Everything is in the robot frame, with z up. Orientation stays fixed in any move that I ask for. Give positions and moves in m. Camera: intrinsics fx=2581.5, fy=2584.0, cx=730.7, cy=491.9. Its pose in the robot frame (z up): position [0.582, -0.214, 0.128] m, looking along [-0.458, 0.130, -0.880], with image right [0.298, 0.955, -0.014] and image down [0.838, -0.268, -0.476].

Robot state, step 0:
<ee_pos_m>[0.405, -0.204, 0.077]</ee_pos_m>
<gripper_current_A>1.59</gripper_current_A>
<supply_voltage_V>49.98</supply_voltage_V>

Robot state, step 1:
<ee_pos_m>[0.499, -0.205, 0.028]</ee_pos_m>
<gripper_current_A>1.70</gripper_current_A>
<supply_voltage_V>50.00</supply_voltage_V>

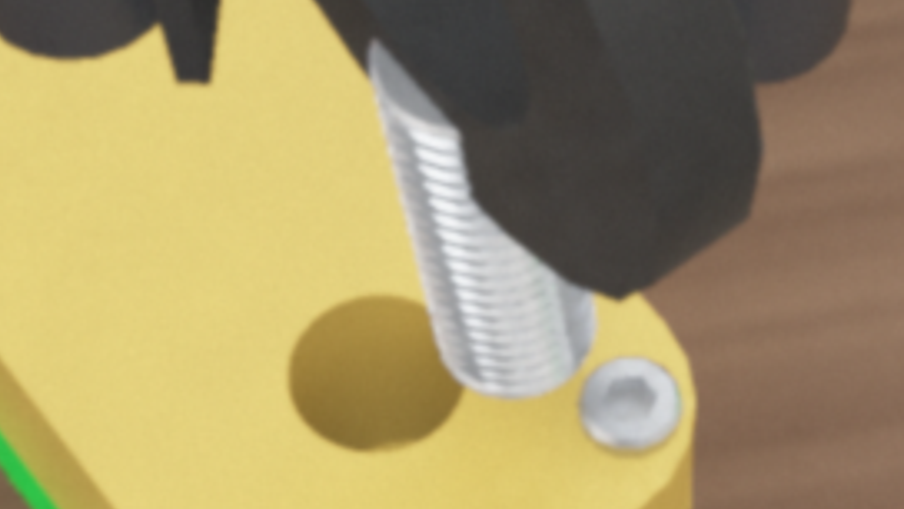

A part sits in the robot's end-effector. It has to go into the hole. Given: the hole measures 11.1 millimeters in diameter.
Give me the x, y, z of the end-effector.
[0.499, -0.205, 0.028]
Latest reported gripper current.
1.70 A
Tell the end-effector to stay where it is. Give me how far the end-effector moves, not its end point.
[0.000, 0.000, 0.000]
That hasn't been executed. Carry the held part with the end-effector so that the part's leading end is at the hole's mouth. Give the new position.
[0.498, -0.214, 0.025]
